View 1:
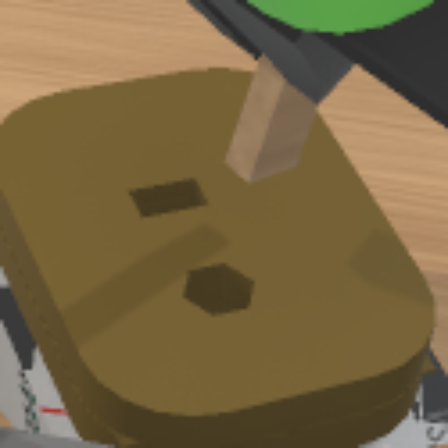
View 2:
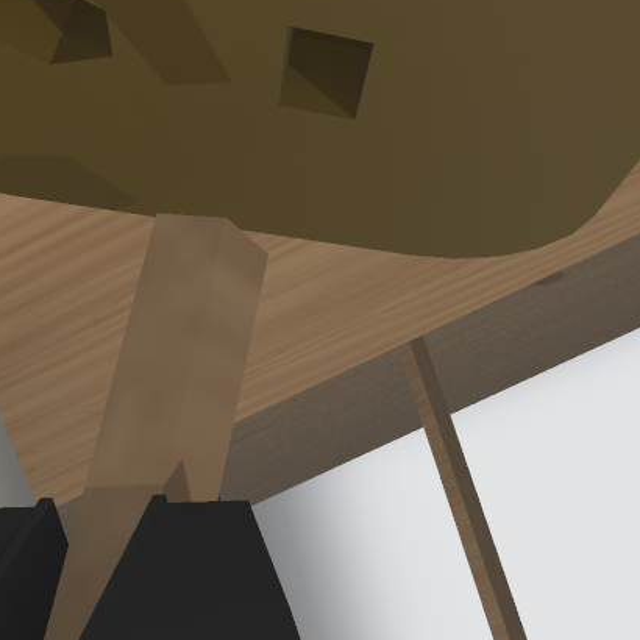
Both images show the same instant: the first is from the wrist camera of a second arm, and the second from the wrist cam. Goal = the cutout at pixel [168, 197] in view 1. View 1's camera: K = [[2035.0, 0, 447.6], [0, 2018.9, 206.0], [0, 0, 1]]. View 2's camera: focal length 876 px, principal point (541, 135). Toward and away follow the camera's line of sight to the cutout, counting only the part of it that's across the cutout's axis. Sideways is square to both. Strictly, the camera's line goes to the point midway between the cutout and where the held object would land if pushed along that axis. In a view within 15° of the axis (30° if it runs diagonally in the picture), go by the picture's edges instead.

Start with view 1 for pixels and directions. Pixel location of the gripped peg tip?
(260, 163)
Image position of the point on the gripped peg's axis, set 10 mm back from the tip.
(283, 99)
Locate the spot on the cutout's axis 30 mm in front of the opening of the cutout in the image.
(190, 1)
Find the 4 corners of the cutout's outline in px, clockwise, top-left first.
(127, 190), (194, 178), (209, 204), (142, 217)
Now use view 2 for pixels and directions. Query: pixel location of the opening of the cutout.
(323, 76)
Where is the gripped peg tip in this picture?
(216, 234)
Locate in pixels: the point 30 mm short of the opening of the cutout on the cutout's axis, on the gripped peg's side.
(215, 628)
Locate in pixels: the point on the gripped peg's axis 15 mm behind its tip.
(157, 483)
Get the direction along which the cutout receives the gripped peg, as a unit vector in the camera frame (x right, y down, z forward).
[0.02, -0.84, 0.54]
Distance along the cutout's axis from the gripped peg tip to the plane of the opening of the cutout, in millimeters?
7.5 mm
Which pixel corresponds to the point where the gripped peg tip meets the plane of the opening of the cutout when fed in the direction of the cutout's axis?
(240, 136)
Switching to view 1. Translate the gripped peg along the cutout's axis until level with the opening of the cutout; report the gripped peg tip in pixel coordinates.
(254, 209)
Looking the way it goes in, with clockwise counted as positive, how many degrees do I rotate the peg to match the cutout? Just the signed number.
+19.0
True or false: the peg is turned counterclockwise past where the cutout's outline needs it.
True
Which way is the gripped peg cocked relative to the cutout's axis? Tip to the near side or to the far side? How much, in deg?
Near side, 4.2°
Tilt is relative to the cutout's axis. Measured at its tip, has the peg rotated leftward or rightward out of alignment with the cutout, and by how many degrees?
Leftward, 8.8°
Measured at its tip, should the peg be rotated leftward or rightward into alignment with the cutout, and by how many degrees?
Rightward, 8.8°
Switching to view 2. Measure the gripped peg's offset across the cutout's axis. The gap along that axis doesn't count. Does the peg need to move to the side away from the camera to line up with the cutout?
No
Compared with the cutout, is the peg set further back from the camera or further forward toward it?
Further back
